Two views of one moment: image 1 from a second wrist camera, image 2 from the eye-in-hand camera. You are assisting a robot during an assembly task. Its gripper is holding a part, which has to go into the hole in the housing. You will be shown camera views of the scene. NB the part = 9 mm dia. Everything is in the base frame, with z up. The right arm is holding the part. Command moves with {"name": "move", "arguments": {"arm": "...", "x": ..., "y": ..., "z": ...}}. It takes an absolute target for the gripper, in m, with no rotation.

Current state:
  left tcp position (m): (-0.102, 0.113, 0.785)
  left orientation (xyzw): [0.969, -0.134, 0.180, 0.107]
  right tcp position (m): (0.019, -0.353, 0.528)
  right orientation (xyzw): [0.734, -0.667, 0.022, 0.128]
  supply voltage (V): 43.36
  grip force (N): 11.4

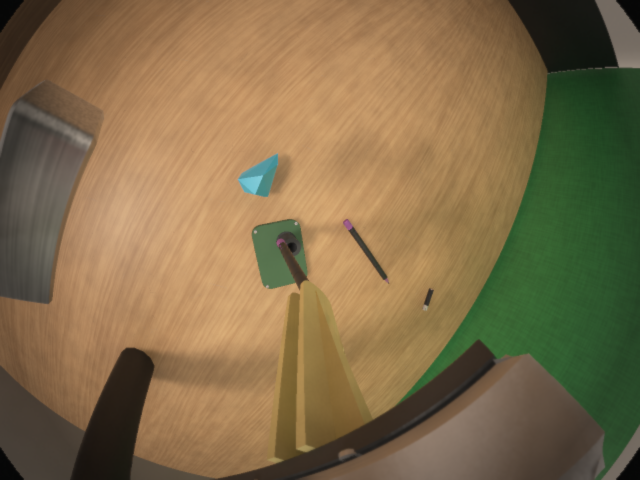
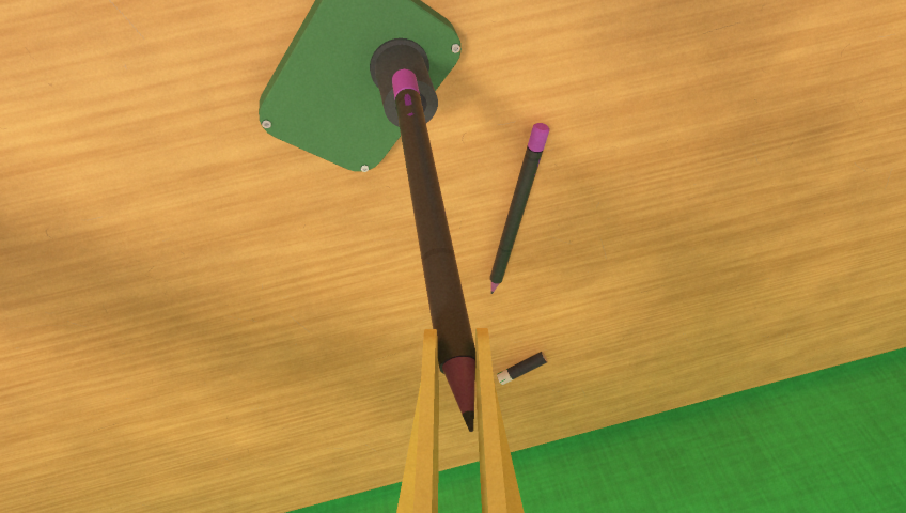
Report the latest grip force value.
11.4 N
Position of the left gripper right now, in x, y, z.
(-0.102, 0.113, 0.785)
